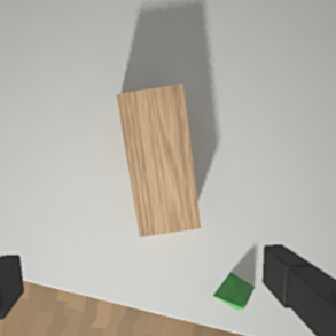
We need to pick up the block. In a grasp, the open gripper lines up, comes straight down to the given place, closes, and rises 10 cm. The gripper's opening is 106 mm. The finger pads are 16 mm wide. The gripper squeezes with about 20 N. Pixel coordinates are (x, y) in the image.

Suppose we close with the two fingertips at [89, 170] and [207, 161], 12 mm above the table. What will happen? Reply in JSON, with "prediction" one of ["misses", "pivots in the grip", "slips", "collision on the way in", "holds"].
{"prediction": "holds"}
